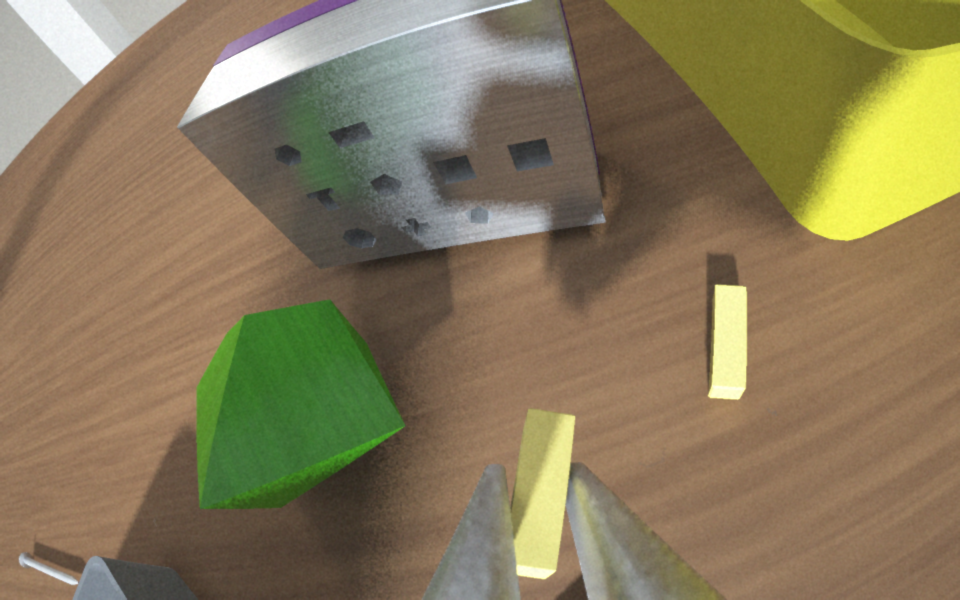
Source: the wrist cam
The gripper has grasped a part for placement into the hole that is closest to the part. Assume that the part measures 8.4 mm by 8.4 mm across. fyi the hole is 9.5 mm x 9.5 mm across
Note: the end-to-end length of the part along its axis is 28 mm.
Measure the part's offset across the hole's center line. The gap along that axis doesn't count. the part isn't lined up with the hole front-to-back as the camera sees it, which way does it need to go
forward, toward the camera
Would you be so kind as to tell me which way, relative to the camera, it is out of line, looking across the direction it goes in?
Away from the camera
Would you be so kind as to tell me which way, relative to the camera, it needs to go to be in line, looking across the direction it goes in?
Toward the camera
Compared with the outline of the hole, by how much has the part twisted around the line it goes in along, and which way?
Clockwise, 18°.
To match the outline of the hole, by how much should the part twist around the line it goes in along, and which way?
Anticlockwise, 18°.
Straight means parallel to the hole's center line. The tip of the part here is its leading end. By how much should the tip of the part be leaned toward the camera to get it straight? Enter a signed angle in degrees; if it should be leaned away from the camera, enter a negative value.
11°
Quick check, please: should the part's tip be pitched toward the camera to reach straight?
Yes
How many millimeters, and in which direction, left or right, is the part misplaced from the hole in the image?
2.0 mm, right
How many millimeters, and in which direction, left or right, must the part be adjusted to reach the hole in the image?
2.0 mm, left
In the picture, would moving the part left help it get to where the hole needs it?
Yes
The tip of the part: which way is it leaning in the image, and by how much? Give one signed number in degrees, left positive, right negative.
-7°
